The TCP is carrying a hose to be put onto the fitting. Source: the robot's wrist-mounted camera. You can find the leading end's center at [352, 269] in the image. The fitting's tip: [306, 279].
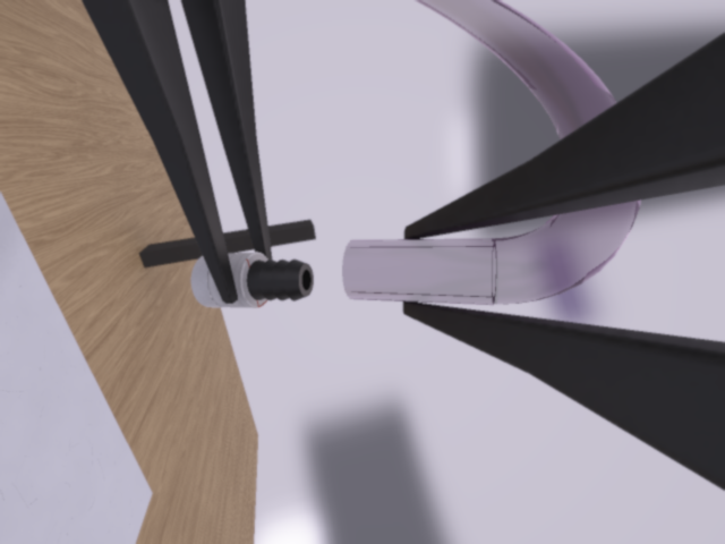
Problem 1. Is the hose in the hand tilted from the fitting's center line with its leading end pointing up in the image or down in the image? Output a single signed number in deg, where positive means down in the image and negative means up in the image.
-1.5
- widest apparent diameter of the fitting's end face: 33 px
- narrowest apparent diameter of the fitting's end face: 15 px
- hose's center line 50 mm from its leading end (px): [485, 271]
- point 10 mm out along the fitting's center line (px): [329, 279]
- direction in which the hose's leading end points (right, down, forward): [-0.96, -0.02, 0.29]
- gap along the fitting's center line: 0.0200 m
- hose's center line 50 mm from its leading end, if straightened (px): [485, 267]
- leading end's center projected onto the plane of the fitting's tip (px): [306, 270]
